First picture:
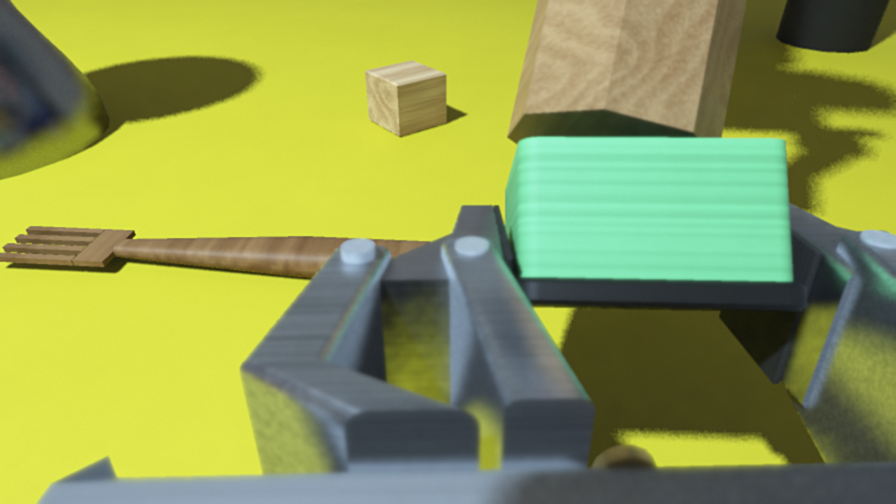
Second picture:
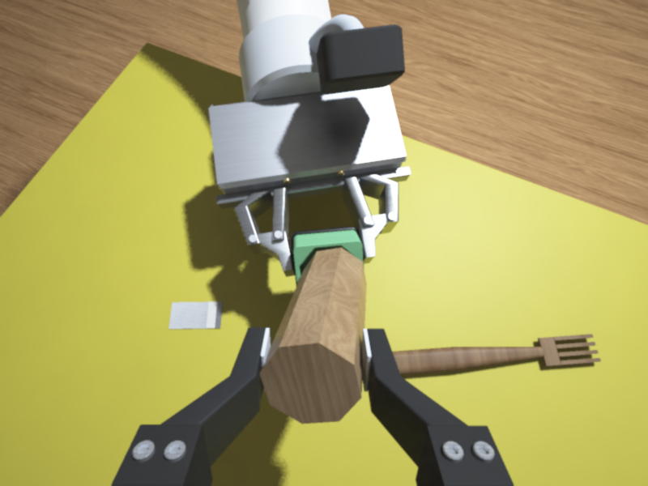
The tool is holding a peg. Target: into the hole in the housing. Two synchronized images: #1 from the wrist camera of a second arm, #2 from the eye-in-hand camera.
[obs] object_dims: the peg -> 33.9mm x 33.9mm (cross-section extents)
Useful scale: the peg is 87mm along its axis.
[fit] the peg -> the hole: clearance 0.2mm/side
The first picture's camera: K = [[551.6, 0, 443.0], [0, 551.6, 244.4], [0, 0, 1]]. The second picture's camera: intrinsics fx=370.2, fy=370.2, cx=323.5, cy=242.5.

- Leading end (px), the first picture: (605, 149)
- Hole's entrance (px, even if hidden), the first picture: (619, 171)
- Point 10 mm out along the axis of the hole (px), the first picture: (618, 117)
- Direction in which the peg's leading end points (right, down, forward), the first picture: [-0.22, 0.97, -0.10]
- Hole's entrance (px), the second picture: (330, 275)
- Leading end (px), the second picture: (335, 276)
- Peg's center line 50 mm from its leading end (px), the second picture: (323, 326)
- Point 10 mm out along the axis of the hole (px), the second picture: (331, 283)
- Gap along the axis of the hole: 4 mm
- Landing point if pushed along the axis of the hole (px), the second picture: (334, 274)
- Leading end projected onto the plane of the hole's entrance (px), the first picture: (605, 170)
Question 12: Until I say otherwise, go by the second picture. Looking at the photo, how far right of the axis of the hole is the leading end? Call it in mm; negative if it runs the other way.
3
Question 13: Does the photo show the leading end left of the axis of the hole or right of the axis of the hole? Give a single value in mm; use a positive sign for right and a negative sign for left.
3
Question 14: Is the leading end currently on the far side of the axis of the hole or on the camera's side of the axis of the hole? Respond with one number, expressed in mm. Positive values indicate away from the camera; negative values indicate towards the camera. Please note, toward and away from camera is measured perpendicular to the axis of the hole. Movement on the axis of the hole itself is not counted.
0
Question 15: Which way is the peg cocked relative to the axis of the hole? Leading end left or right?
Right
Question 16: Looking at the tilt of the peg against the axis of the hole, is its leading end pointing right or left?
Right
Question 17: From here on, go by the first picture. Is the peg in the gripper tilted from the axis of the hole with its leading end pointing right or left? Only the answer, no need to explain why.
Left
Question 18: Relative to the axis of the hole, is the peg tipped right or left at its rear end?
Right
